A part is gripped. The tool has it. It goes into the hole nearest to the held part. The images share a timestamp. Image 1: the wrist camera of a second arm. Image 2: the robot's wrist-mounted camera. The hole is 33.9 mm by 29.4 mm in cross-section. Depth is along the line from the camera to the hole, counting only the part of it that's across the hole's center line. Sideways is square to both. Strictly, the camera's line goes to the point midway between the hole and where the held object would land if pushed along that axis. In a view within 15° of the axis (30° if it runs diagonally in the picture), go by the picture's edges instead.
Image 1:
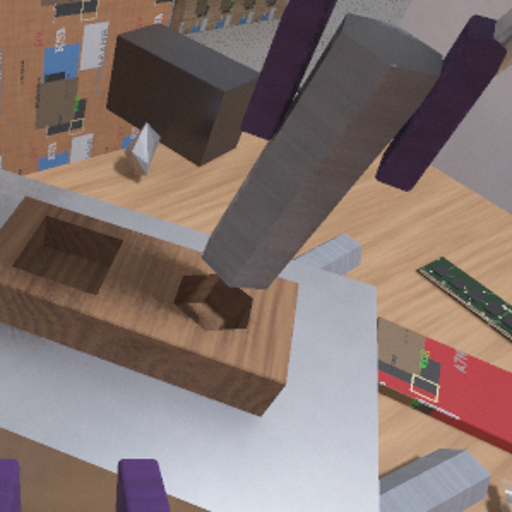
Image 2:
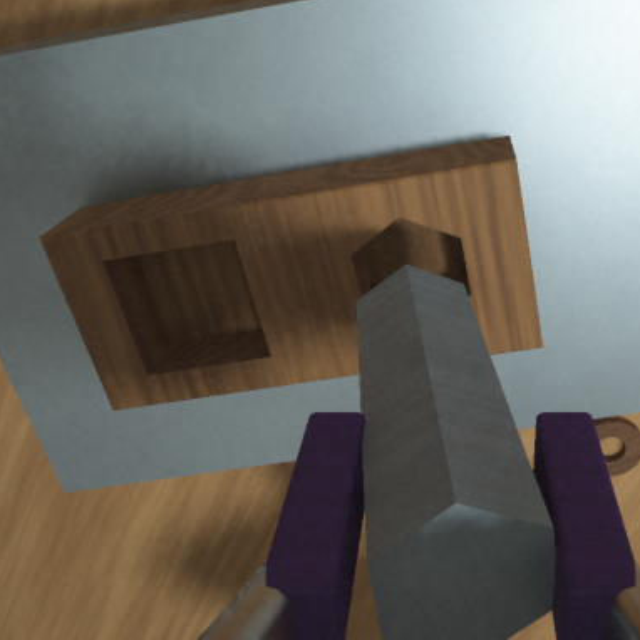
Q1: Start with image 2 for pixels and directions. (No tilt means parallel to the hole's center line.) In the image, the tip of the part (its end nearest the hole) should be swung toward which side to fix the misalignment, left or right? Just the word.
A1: right
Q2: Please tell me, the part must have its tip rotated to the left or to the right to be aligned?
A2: To the right.
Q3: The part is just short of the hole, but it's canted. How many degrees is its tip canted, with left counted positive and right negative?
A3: +8°
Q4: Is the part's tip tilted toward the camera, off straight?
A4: No.
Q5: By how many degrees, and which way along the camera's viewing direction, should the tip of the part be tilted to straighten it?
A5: 2° toward the camera
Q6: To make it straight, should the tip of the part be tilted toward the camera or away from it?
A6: The tip should be tilted 2° toward the camera.
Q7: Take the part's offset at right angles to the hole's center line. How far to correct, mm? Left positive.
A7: 1.7 mm
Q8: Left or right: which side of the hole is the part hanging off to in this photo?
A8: right
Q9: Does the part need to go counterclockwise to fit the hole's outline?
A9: Yes
